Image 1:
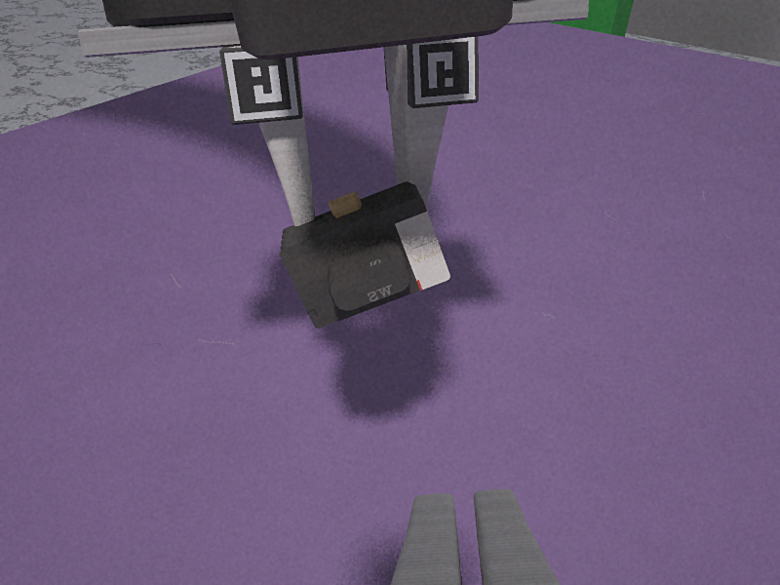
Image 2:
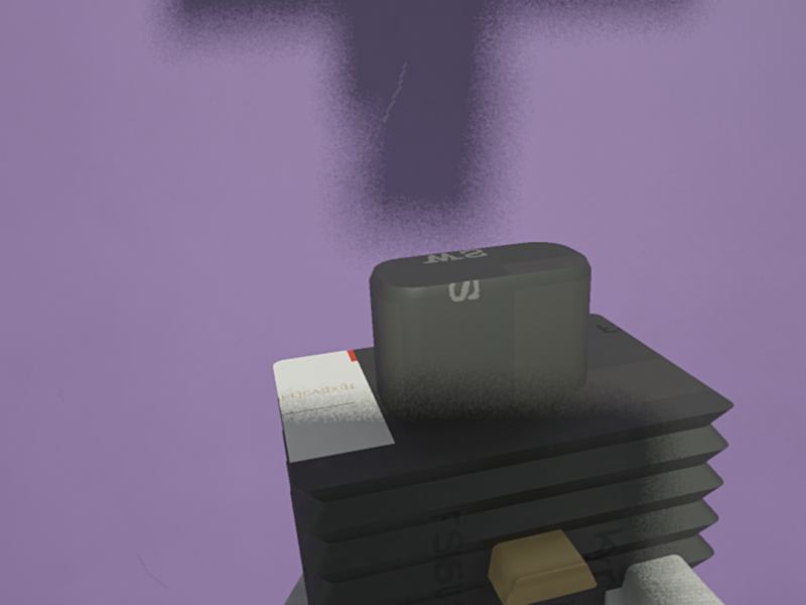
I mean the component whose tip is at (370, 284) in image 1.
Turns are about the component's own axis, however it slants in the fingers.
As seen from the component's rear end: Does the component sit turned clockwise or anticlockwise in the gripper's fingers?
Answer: Clockwise

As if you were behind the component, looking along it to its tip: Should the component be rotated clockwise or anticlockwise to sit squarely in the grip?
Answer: Anticlockwise

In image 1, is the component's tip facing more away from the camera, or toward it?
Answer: Toward
